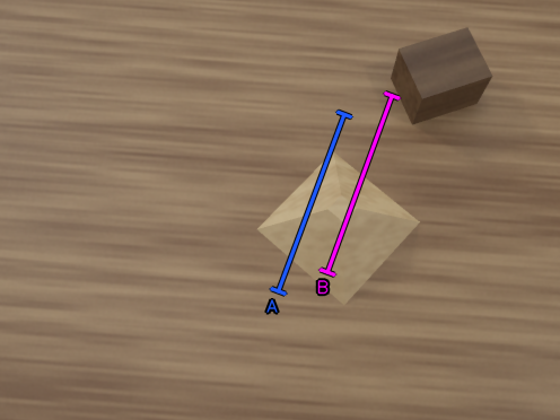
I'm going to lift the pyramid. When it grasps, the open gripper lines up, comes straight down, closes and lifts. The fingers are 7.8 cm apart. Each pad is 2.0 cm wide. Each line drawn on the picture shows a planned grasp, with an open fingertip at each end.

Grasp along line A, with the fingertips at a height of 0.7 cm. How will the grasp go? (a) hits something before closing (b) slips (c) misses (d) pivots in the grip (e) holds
b
